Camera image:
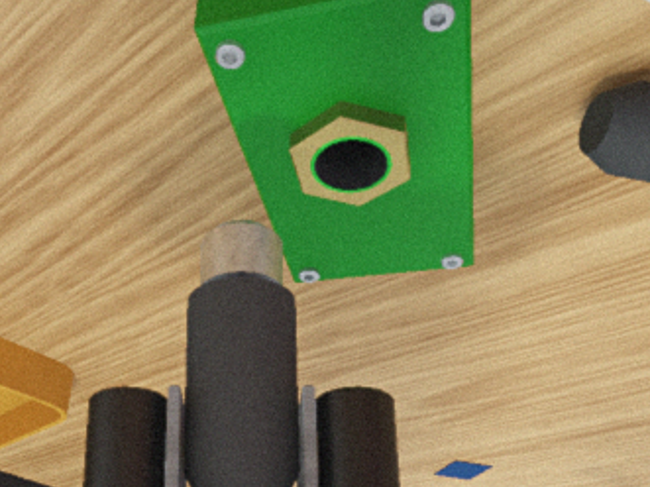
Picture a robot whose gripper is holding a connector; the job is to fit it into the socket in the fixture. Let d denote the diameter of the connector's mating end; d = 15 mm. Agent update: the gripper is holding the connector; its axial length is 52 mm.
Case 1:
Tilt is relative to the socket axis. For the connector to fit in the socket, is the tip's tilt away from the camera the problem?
No
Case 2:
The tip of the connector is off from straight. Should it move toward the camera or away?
away
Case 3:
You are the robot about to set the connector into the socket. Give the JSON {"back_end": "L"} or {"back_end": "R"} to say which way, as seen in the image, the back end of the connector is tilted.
{"back_end": "R"}
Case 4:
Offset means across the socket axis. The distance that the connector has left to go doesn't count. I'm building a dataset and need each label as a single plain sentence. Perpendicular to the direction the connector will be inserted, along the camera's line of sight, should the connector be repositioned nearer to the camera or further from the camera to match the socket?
It should be repositioned further from the camera.
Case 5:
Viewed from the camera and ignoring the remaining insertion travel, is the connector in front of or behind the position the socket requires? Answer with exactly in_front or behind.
in_front
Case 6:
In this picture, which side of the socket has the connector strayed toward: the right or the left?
It has strayed toward the left.
